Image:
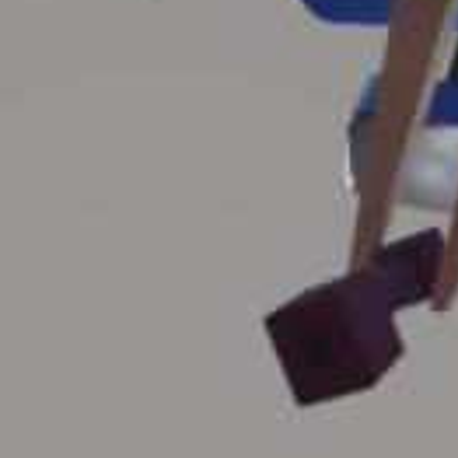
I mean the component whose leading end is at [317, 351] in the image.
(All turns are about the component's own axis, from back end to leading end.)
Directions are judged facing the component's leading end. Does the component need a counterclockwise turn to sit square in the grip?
no
